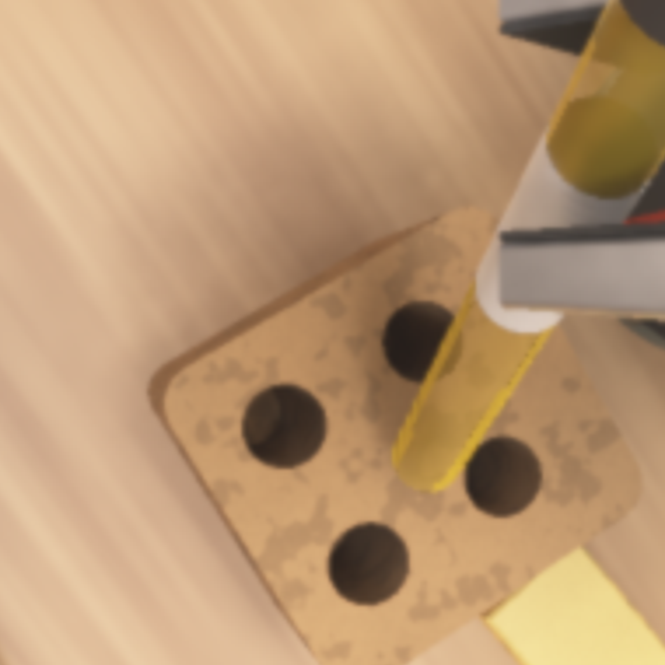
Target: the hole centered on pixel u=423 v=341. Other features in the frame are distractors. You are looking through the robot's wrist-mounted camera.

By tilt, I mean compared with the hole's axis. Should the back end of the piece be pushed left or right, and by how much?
Right, 2°
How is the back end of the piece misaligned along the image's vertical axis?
Tilted up
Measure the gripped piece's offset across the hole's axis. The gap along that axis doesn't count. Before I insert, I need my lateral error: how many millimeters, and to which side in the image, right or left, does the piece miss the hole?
1 mm, left
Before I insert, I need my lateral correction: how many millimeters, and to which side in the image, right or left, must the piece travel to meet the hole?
1 mm, right
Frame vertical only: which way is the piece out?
Toward the bottom
